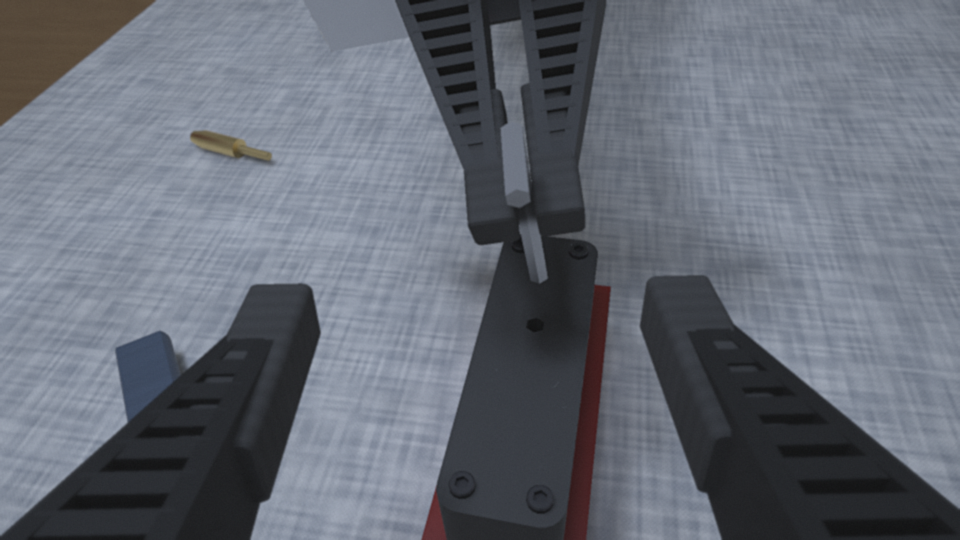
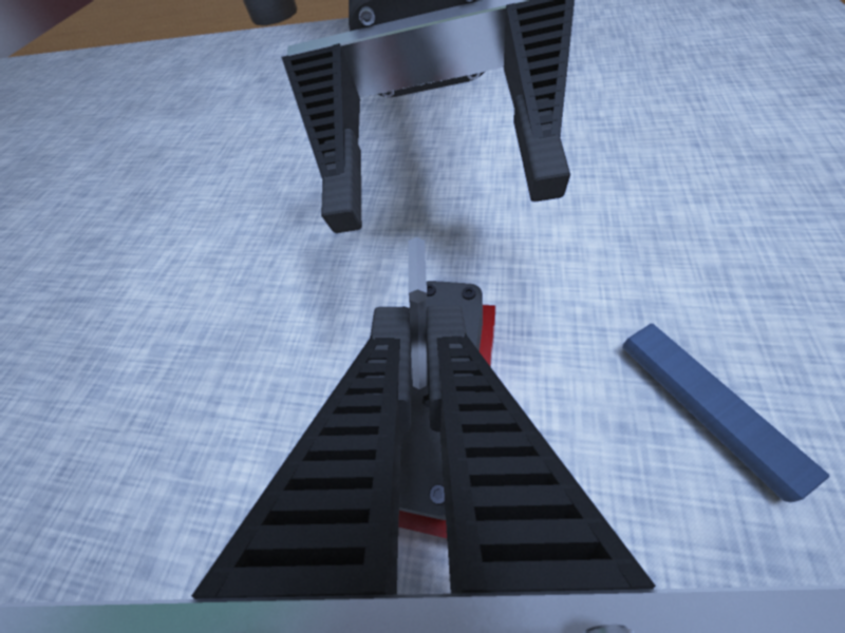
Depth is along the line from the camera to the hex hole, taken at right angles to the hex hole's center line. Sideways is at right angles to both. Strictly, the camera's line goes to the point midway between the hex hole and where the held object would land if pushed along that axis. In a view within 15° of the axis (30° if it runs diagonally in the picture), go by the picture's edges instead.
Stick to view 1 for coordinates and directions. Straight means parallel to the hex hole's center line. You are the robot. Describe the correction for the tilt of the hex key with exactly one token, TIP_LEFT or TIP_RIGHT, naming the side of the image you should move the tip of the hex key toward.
TIP_LEFT
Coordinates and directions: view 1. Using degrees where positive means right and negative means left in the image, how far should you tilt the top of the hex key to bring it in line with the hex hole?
7°
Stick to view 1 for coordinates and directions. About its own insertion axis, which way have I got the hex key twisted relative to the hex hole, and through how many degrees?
Counterclockwise, through 13 degrees.
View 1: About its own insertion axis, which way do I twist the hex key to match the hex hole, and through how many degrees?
Clockwise, through 13 degrees.
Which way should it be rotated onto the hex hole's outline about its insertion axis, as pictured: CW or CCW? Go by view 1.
CW
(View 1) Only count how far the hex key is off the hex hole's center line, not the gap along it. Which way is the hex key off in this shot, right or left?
It's off to the right.
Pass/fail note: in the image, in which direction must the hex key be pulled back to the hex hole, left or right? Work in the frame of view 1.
Left
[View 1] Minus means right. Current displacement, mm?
-0.7 mm
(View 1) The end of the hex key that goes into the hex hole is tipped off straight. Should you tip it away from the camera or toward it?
toward
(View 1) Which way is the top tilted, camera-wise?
Toward the camera.
